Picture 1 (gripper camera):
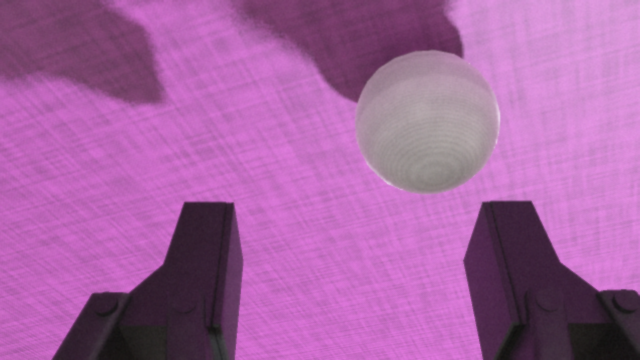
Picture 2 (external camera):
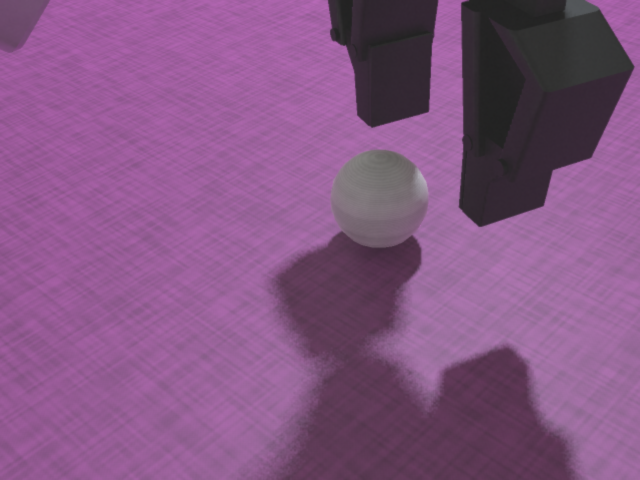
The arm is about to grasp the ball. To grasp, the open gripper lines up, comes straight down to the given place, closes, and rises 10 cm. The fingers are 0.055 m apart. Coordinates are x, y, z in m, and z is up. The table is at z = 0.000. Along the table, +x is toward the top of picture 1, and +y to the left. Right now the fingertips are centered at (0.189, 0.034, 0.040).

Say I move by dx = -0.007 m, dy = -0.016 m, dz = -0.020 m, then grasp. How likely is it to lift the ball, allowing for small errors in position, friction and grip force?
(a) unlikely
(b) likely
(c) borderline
c
